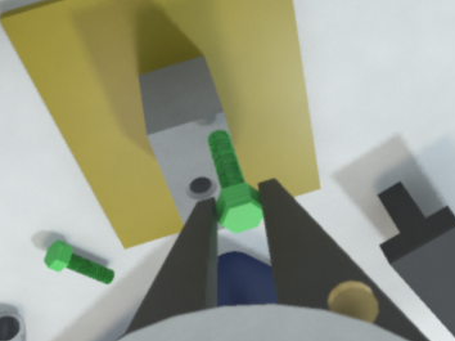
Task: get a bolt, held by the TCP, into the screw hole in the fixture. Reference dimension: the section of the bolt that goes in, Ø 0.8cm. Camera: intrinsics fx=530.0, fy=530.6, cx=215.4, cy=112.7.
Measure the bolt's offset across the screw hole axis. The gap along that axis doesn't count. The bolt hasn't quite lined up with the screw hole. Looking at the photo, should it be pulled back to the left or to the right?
It should be pulled back to the left.
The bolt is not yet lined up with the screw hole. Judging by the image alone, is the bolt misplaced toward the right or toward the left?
Toward the right
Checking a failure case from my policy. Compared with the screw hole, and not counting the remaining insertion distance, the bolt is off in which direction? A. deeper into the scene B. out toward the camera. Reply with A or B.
B
